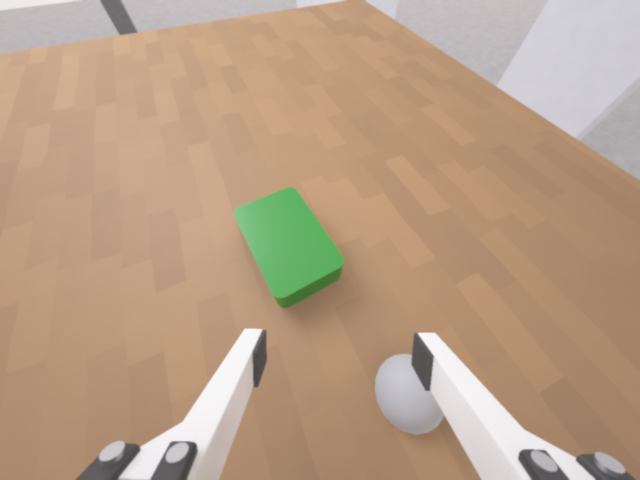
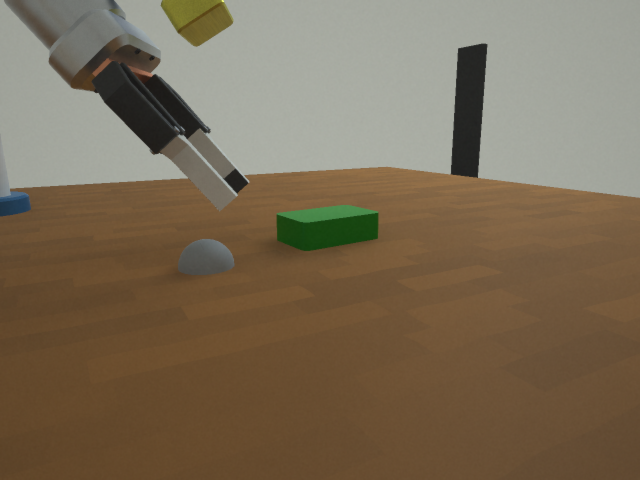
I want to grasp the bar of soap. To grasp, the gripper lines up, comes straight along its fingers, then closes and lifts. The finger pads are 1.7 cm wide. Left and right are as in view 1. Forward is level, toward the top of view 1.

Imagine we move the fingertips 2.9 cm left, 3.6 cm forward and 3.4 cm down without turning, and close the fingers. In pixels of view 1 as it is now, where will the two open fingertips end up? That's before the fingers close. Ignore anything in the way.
[240, 294] and [342, 296]

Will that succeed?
No

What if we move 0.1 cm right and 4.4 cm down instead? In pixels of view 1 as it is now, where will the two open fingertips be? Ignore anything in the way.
[280, 354] and [390, 356]
